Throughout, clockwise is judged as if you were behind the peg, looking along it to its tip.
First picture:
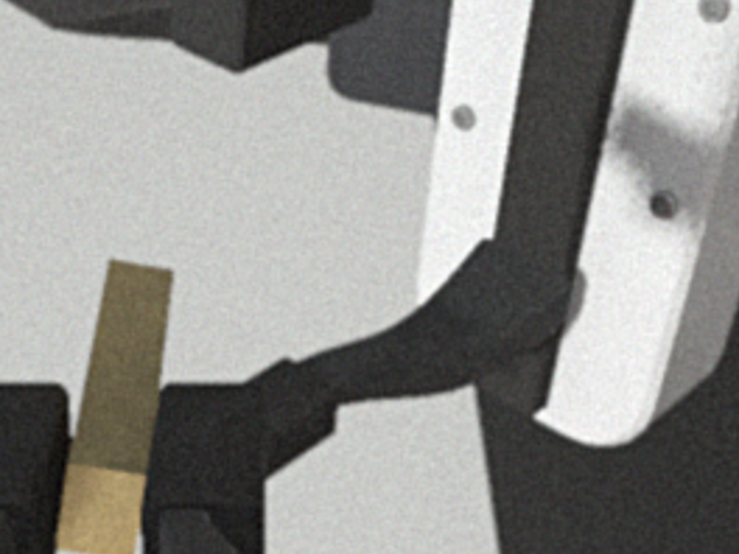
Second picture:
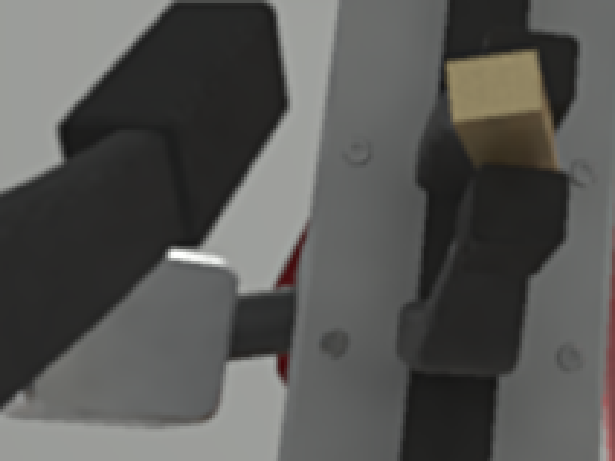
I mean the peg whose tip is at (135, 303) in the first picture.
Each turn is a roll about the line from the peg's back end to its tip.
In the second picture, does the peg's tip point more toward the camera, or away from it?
Toward
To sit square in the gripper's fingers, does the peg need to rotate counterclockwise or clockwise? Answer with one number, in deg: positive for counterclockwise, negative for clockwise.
11
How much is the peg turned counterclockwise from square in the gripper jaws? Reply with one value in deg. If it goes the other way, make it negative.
-11
